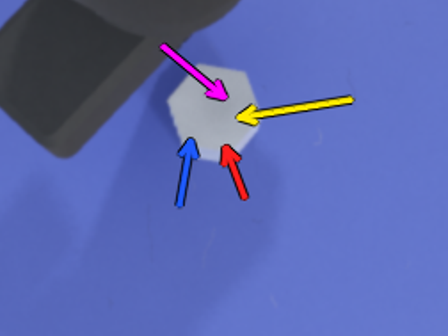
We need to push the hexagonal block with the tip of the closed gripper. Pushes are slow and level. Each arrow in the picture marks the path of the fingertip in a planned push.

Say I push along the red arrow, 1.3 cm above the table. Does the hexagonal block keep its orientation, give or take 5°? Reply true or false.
true
